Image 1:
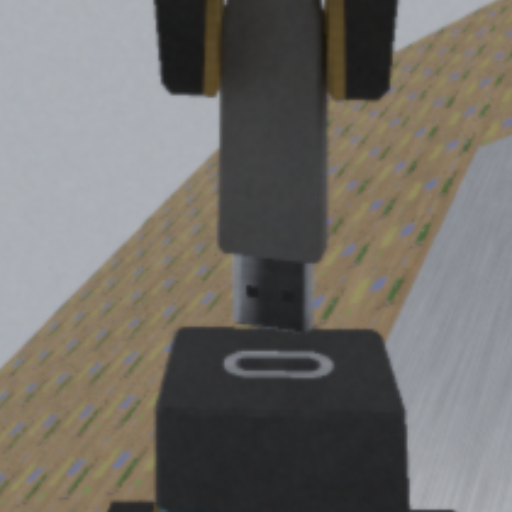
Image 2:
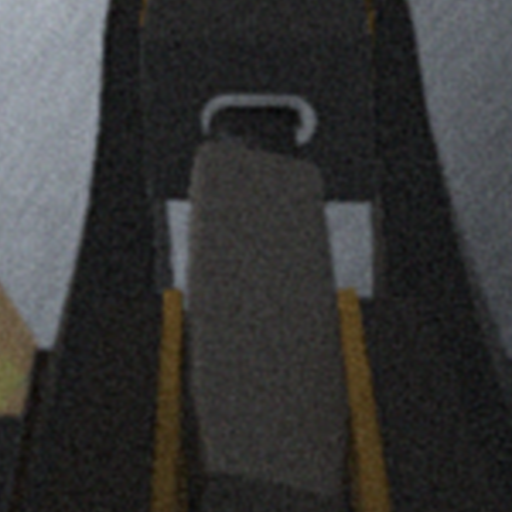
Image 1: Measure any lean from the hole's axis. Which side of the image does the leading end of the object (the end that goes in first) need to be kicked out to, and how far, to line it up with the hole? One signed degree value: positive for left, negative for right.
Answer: -2°

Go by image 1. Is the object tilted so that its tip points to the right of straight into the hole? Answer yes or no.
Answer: no

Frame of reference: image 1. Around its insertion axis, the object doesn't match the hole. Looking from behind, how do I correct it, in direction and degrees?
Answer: Counter-clockwise by 13°

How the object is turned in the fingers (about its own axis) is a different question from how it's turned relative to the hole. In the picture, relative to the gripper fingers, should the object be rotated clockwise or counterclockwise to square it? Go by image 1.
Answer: It should be rotated counterclockwise.

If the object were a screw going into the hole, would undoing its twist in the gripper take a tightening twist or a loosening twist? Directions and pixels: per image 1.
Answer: It would take a loosening twist of 13 degrees.

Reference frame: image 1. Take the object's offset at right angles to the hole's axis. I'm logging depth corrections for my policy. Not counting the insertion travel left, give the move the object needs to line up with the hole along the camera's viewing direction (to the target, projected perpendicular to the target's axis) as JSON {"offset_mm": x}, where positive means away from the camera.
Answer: {"offset_mm": -1.5}

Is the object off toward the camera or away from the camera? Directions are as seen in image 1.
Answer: away from the camera
